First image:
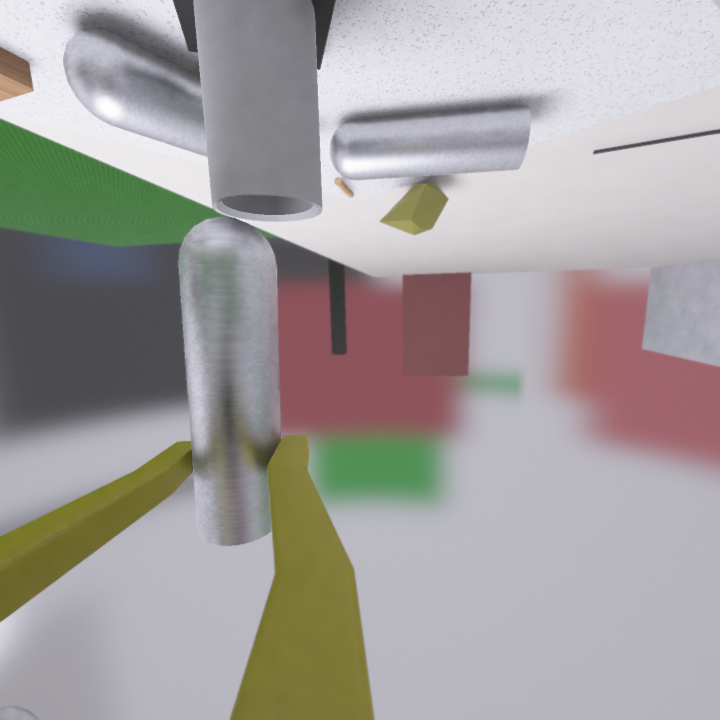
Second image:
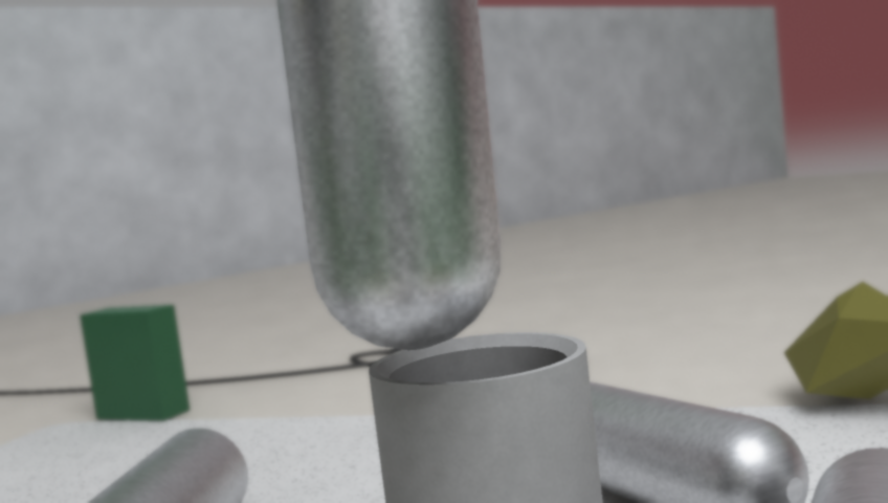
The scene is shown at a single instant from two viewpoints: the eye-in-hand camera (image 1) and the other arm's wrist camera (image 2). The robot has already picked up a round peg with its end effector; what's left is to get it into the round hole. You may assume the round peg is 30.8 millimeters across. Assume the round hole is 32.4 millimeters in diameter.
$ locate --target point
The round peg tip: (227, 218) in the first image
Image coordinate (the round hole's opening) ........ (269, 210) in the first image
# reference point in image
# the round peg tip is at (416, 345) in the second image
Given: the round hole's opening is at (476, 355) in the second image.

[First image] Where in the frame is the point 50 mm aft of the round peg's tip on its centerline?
(234, 367)
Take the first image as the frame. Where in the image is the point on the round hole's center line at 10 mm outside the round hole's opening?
(271, 238)
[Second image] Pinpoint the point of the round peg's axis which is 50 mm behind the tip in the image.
(381, 31)
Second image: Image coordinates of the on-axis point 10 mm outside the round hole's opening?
(470, 301)
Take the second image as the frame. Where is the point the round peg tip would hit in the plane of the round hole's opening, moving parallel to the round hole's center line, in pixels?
(421, 382)
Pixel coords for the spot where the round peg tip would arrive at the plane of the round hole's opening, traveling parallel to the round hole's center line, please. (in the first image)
(225, 198)
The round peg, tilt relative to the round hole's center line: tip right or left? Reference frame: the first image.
Right
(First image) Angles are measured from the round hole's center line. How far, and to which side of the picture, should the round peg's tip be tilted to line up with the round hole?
2.1° to the left
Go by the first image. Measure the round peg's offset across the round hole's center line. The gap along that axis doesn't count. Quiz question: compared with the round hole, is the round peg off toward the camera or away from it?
Toward it
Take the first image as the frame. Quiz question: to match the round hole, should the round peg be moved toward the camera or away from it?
Away from it
